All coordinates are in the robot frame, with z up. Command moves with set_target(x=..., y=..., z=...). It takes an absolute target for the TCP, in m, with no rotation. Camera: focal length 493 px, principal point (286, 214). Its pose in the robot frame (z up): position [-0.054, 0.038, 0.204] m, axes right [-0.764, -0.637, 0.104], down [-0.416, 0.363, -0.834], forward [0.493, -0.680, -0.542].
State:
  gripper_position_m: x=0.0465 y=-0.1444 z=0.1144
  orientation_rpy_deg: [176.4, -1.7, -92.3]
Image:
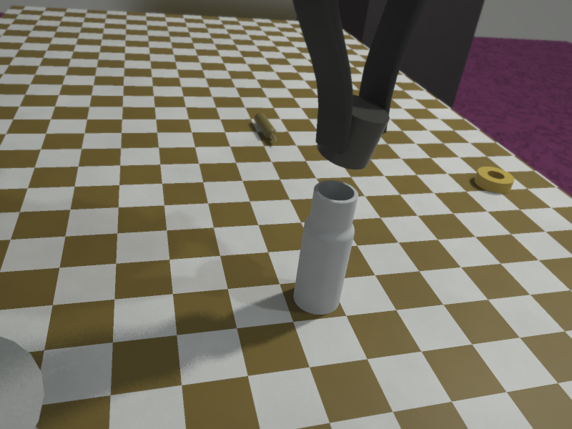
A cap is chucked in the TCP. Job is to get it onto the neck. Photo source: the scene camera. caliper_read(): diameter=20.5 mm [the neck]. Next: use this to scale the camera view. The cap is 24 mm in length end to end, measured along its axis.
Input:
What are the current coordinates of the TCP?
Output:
x=0.0465 y=-0.1444 z=0.1144
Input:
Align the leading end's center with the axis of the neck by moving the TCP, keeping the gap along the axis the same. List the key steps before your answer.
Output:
Now at x=0.0465 y=-0.1444 z=0.1144
Move by x=-0.0054 y=0.0088 z=0.0000
x: 0.0465 - 0.0054 = 0.0411
y: -0.1444 + 0.0088 = -0.1356
z: 0.1144 + 0.0000 = 0.1144
Answer: set_target(x=0.0411, y=-0.1356, z=0.1144)
